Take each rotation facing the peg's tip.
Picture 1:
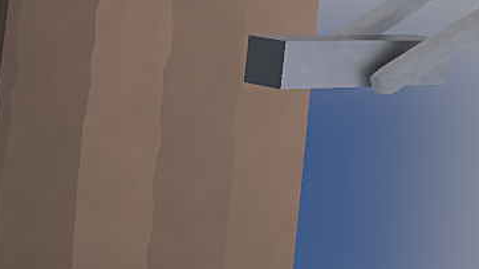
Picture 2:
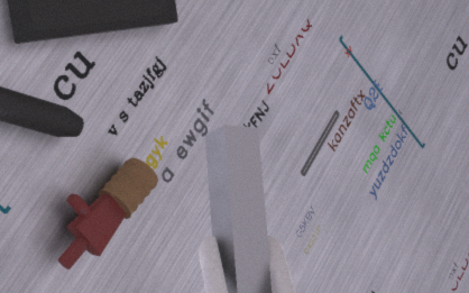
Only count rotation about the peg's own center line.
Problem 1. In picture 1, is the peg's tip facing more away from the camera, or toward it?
toward
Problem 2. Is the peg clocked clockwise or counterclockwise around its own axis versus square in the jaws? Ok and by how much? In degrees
counterclockwise, 17 degrees
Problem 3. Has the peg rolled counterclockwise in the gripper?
yes
